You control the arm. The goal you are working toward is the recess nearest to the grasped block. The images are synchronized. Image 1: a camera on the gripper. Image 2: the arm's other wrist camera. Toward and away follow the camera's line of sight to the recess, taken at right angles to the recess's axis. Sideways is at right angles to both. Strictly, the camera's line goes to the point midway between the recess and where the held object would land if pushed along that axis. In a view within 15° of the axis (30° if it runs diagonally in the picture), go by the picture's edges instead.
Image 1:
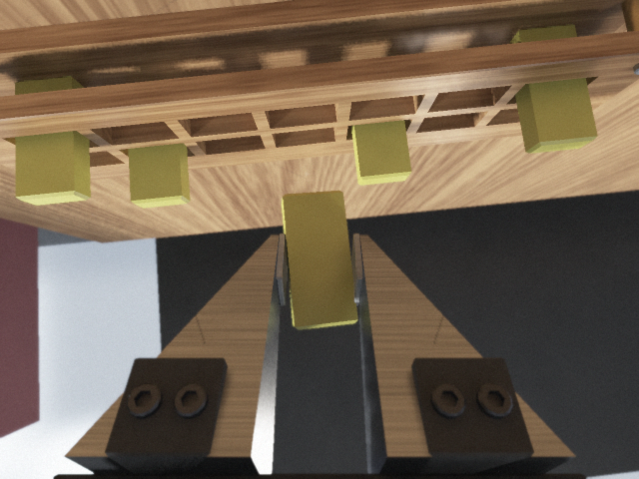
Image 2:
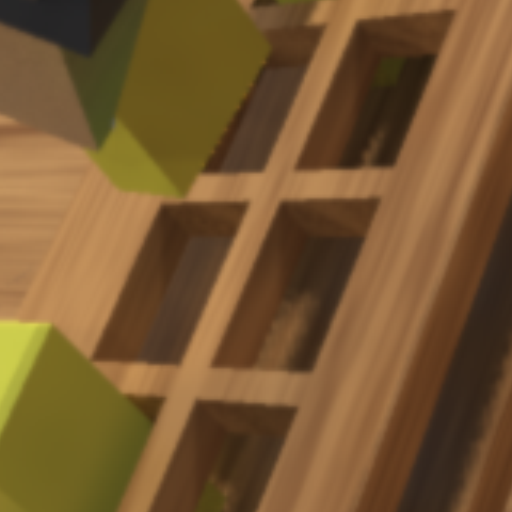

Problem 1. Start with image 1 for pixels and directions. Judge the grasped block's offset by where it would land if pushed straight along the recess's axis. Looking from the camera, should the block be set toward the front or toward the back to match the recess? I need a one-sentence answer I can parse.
It should be set toward the back.
